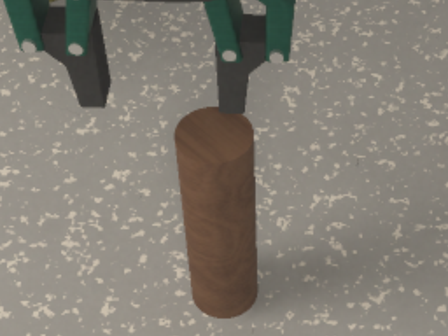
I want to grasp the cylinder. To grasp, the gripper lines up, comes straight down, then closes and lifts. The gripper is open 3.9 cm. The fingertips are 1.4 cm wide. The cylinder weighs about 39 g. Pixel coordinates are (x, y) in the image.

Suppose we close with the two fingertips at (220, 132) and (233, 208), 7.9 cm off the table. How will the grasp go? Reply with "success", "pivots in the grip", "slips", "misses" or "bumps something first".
success
